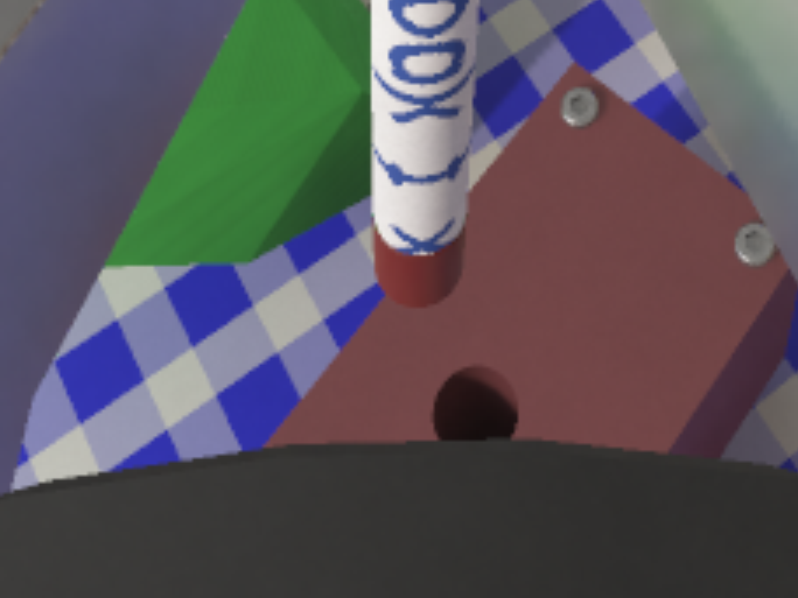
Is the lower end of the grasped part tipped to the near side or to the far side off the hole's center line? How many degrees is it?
Near side, 3°
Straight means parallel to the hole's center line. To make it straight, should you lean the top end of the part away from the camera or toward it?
toward
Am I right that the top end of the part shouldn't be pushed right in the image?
Yes
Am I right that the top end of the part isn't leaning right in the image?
No
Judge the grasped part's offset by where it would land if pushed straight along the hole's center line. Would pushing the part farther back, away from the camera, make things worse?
Yes
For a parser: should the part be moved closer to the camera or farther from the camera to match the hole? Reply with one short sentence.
It should be moved closer to the camera.
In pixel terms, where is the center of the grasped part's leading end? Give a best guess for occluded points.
[418, 264]
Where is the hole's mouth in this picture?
[475, 413]
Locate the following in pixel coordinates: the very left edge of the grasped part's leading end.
[382, 272]
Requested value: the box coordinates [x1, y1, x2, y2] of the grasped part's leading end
[382, 227, 455, 302]
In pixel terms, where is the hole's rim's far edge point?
[466, 367]
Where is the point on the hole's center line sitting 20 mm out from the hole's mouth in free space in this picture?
[466, 363]
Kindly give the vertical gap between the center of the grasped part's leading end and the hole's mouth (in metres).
0.042 m
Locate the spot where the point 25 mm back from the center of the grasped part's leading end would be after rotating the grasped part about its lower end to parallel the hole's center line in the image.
[401, 180]
